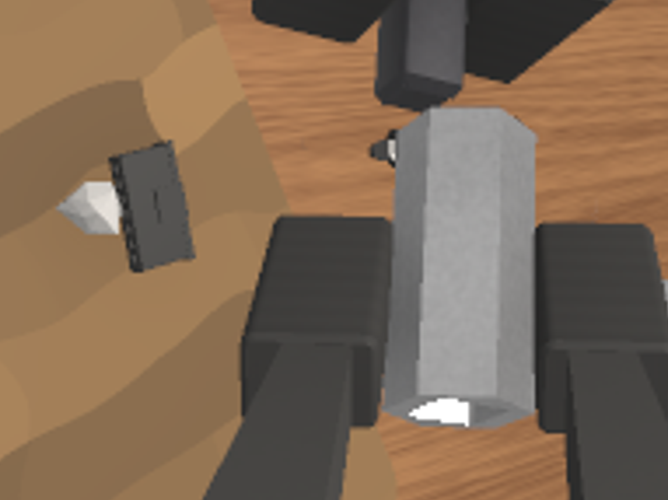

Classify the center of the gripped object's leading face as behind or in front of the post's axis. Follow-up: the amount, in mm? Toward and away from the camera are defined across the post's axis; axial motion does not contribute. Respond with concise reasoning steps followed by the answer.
Leading end at [466, 130], post at [418, 101]
Gap along the axis ≈ 0.2 mm
Pushed straight on, it lands at [466, 128]
Its miss has a component of 24.8 px away from the viewer
Scale that way ≈ 4.41 px/mm
Offset = 24.8 / 4.41 = 5.6 mm
=> 5.6 mm behind
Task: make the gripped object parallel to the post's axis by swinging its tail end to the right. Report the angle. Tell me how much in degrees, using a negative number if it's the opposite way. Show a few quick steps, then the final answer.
Leading end at [466, 130]
20 mm back along its center line: [460, 342]
If it were straight, that would be at [460, 342]
The difference has a component of 0.1 px to the right
At about 11.47 px/mm, that's 0.1 / 11.47 = 0.0 mm
Its tail end leans asin(0.0 / 20) = 0° that way
=> 0
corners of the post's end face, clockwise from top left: [379, 105], [404, 85], [457, 97], [431, 118]
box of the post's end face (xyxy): [379, 85, 457, 118]
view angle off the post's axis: 66°
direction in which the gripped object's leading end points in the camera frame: [0.02, -0.86, 0.51]
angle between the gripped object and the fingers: 42°
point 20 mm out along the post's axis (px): [407, 320]
